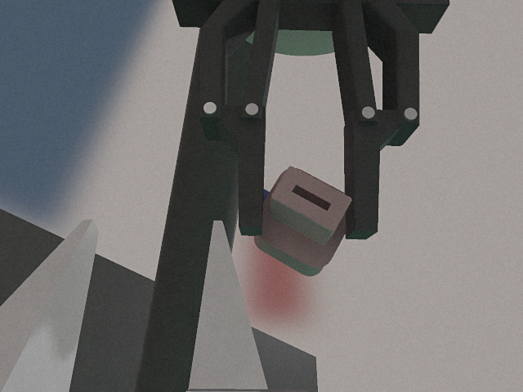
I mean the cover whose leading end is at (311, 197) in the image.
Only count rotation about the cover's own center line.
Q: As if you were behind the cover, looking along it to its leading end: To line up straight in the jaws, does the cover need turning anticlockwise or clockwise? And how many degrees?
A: 28 degrees clockwise

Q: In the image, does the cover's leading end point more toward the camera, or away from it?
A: toward

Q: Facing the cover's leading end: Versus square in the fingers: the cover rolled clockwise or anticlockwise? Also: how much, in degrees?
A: 28 degrees clockwise
